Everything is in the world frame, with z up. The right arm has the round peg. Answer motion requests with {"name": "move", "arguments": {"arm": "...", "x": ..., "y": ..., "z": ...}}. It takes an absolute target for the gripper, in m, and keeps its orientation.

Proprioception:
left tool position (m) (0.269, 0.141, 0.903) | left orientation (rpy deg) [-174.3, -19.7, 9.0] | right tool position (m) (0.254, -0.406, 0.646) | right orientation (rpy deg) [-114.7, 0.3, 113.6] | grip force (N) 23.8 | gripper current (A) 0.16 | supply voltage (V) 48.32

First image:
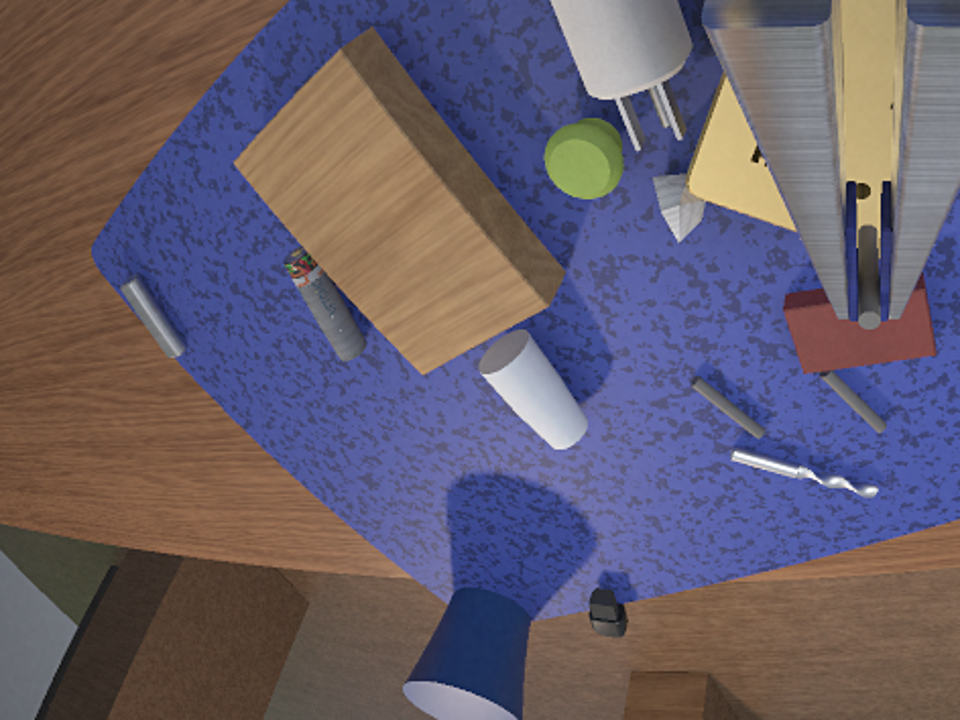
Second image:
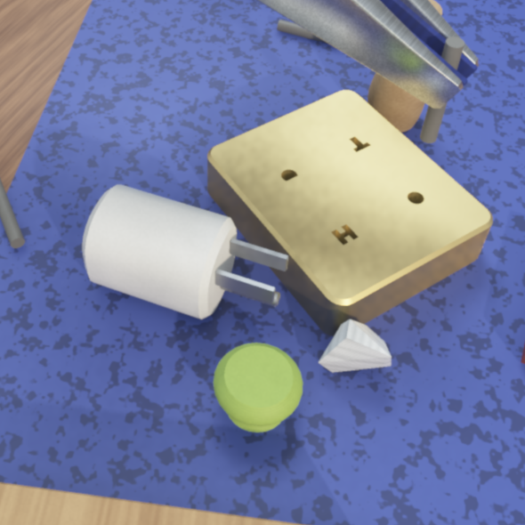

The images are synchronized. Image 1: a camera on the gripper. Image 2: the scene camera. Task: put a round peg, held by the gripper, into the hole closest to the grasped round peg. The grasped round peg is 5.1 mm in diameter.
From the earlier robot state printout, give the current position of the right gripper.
(0.254, -0.406, 0.646)

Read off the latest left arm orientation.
[-174.3, -19.7, 9.0]

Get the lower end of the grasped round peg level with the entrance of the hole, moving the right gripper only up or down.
{"name": "move", "arguments": {"arm": "right", "x": 0.254, "y": -0.406, "z": 0.620}}
